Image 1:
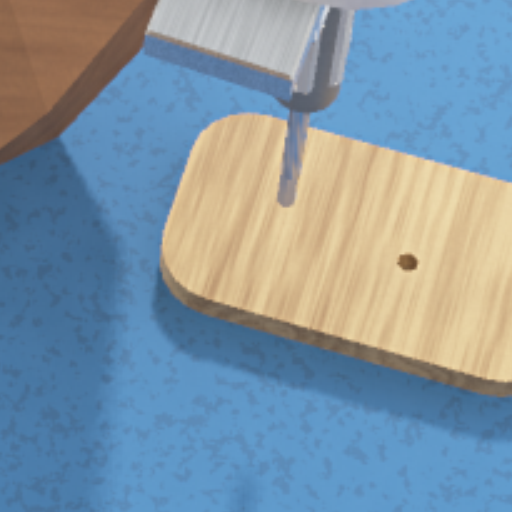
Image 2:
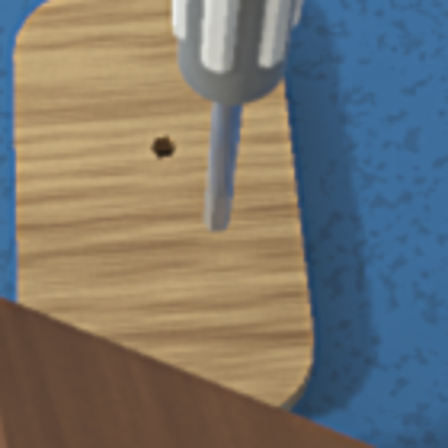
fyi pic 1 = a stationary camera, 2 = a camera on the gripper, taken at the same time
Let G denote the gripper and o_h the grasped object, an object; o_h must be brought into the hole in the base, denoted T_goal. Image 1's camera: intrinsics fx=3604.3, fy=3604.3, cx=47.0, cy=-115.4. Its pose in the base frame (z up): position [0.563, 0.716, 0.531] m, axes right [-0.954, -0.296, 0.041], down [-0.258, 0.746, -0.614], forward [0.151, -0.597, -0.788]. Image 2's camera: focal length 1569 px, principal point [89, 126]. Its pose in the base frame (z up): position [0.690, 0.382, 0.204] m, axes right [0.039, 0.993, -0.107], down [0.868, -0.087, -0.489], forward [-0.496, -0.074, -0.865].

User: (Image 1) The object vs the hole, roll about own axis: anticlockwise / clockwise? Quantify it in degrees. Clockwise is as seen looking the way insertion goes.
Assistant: Hard to tell from this view: somewhere between 18° clockwise and 14° anticlockwise. A closer look or another angle would help.
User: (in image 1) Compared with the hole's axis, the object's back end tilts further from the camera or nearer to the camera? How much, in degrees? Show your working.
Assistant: If it were straight, the object would be seen about 33° from end-on
It's seen about 29° from end-on
Its back end leans 33 - 29 = 4° nearer to the camera, so its leading end points further from the camera
Answer: 4° nearer
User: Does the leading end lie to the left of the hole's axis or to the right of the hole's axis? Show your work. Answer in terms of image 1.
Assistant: Leading end at [286, 199], hole at [408, 262]
Gap along the axis ≈ 18.6 mm
Pushed straight in, it lands at [276, 258]
Its miss has a component of 130.1 px to the left
Scale that way ≈ 5.84 px/mm
Offset = 130.1 / 5.84 = 22.3 mm
Answer: Left
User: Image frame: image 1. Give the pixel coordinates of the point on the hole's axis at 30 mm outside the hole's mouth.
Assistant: [429, 166]
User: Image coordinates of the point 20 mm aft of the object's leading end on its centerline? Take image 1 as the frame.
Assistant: [295, 141]
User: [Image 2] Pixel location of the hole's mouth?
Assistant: [163, 147]
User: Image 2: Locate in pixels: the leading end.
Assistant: [216, 222]
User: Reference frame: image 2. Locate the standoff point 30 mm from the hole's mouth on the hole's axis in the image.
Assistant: [148, 35]
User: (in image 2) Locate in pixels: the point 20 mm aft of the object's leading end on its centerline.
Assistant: [223, 146]
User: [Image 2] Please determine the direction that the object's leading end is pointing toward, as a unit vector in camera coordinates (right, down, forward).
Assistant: [0.03, 0.50, 0.87]
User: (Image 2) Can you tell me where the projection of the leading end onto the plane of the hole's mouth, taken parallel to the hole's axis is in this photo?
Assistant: [221, 281]
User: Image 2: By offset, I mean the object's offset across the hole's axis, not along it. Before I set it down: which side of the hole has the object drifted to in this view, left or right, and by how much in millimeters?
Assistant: Right, 5.9 millimeters
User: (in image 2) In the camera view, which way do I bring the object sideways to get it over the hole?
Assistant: To the left
